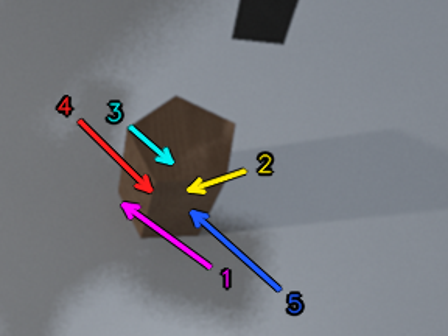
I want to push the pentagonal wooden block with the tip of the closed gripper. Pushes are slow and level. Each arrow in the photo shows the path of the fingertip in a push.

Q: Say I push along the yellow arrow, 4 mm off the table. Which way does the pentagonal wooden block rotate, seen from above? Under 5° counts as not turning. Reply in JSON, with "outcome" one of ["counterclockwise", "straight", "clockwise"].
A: {"outcome": "straight"}

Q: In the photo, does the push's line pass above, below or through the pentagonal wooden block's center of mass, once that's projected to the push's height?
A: Through it

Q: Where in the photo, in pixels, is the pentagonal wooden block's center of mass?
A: (173, 174)

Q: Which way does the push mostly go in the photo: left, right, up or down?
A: left
